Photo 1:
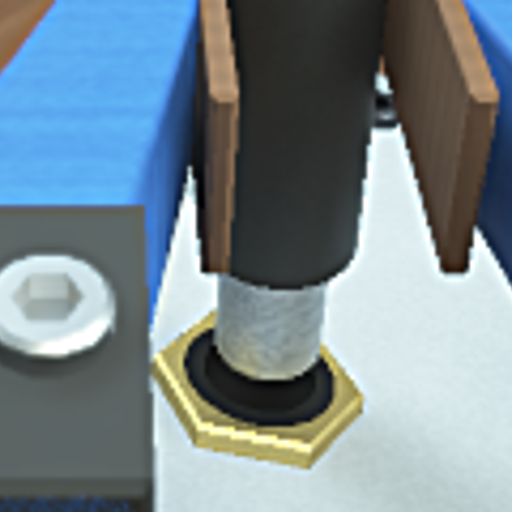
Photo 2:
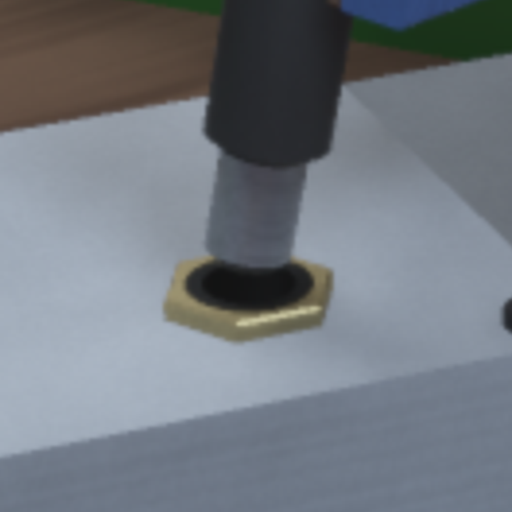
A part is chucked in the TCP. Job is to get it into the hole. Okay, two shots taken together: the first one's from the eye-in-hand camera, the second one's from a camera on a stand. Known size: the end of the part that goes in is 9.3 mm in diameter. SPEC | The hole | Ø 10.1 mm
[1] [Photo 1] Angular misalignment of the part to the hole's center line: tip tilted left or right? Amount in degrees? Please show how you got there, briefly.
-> Tip at (266, 350)
30 mm back along its center line: (289, 78)
If it were straight, that would be at (327, 54)
The difference has a component of 32.2 px left
At about 12.75 px/mm, that's 32.2 / 12.75 = 2.5 mm
Its back end leans asin(2.5 / 30) = 5° that way, so its tip points right
Final answer: right, 5°
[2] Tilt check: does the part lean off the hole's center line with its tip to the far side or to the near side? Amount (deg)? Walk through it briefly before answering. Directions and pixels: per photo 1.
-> Tip at (266, 350)
30 mm back along its center line: (289, 78)
If it were straight, that would be at (327, 54)
The difference has a component of 26.5 px to the near side
At about 5.77 px/mm, that's 26.5 / 5.77 = 4.6 mm
Its back end leans asin(4.6 / 30) = 9° that way, so its tip points to the far side
Final answer: far side, 9°
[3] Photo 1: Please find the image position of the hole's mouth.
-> (259, 372)
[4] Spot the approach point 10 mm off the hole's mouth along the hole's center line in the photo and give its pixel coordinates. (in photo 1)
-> (278, 281)
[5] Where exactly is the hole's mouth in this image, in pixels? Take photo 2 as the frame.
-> (249, 283)
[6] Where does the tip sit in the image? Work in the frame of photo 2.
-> (246, 261)
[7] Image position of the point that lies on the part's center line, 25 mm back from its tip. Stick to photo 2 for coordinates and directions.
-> (283, 39)
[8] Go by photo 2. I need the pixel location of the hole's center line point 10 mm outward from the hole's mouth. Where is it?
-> (247, 196)
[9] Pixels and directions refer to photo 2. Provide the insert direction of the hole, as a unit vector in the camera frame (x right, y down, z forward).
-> [-0.01, 0.94, 0.35]
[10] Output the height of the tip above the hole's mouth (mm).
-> 2.5 mm
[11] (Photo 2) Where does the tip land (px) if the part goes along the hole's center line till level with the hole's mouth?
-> (246, 283)
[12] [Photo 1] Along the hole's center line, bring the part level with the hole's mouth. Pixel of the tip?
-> (262, 372)
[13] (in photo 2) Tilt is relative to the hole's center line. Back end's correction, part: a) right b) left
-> b
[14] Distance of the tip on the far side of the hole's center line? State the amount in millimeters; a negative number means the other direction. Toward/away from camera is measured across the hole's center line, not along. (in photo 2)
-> 0.1
